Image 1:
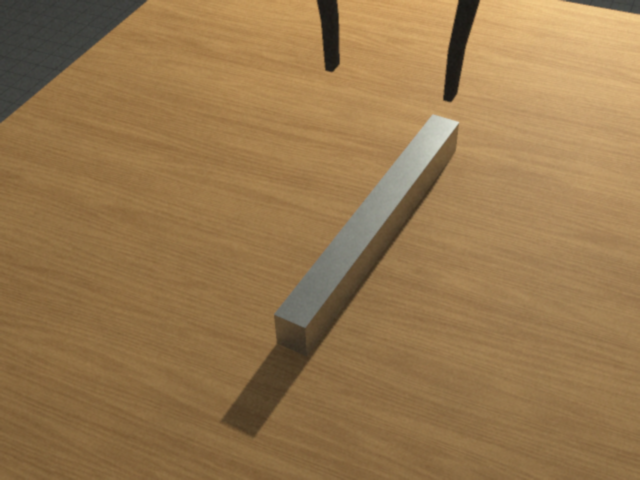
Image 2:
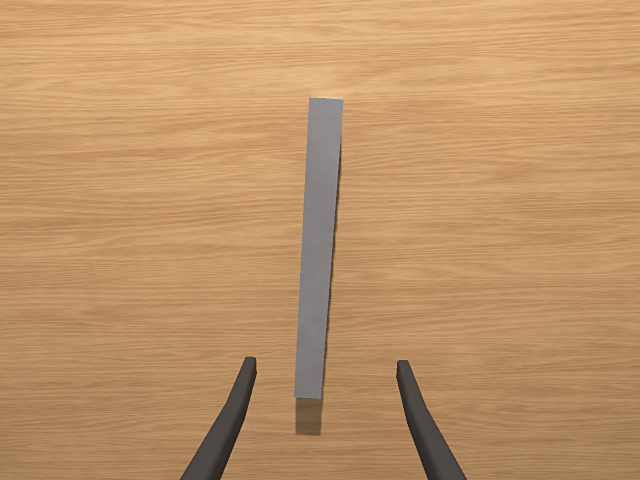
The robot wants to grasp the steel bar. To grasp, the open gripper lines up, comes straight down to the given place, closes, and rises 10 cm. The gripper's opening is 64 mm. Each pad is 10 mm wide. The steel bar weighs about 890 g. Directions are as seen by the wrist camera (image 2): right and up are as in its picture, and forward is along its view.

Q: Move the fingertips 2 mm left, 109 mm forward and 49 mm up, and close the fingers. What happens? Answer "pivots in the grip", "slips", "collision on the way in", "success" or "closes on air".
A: success

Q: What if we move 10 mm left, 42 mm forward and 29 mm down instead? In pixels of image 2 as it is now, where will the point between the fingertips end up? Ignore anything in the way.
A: [307, 398]

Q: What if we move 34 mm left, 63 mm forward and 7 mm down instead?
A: [268, 347]

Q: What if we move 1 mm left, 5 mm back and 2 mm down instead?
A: [324, 375]

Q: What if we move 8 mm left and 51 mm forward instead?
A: [311, 341]

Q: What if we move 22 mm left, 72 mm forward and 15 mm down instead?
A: [288, 356]

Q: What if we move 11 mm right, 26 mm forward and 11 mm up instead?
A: [347, 331]

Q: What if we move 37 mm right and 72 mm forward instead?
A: [383, 333]
